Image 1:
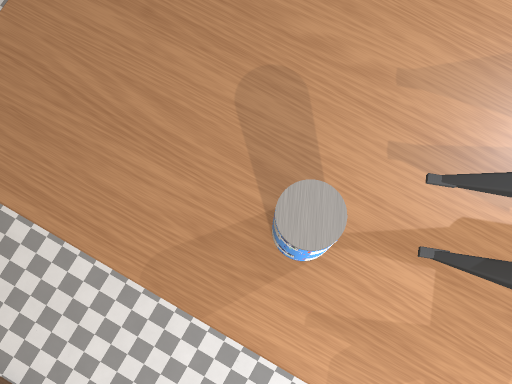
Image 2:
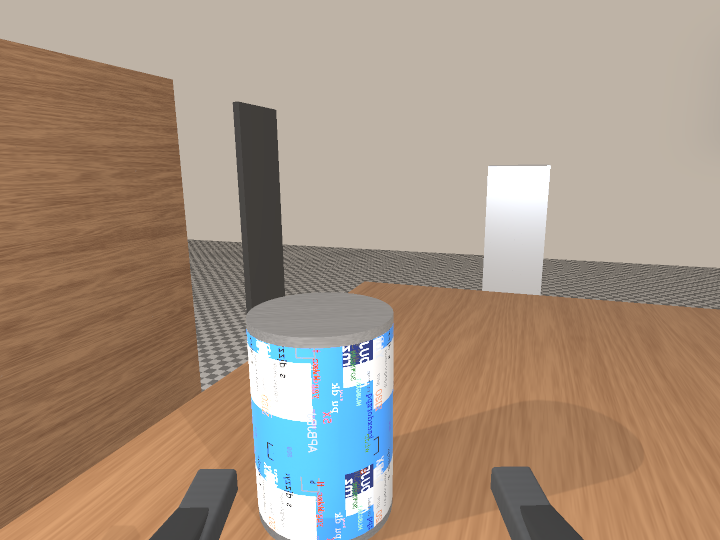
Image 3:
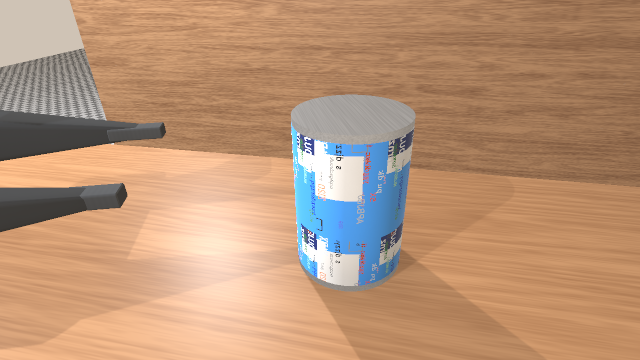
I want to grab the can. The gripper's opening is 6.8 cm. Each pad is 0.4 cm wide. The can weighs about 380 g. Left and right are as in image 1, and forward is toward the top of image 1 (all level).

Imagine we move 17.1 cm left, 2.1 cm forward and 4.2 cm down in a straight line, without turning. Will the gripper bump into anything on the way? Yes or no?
Yes
